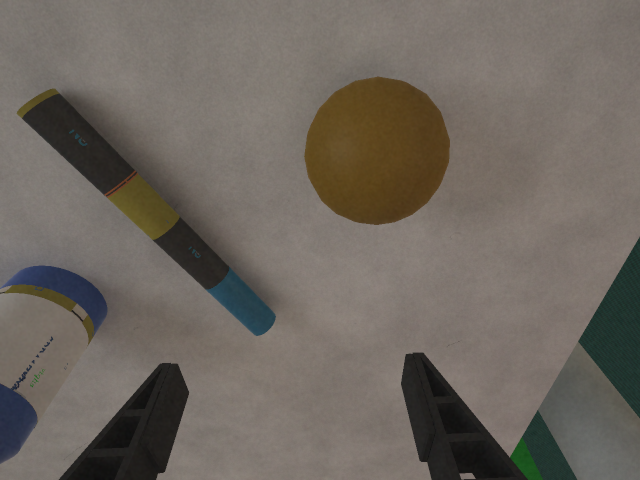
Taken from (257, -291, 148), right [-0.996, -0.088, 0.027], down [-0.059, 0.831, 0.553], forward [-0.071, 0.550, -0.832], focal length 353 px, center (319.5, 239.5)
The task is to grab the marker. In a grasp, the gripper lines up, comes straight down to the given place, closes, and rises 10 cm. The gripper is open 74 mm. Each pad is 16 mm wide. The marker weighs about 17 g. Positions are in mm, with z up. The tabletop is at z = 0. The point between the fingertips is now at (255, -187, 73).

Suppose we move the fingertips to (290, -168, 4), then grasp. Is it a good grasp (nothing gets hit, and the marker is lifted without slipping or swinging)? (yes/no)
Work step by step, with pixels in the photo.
Open fingertips: (160, 282) and (300, 277)
Their height above the table: 4 mm
Way in: clear.
The fingers overlap it by 13 mm from their tips.
Width at the pads: 27 mm
Once gripped, the pads press on it head-on.
Weight: about 17 g
Center of mass: (174, 235), 34 mm horizontally from the middle of where it's gripped
The pads can hold that.
Answer: yes
